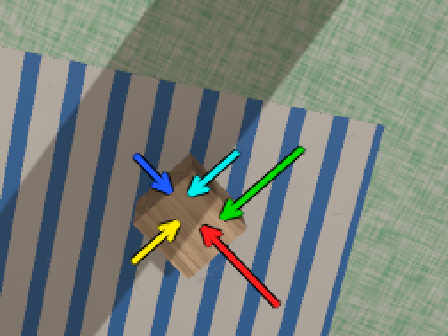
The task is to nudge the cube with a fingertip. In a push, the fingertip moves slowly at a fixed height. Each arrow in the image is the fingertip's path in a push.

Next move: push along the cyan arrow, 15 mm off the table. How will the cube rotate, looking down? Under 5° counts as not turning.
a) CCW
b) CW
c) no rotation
a
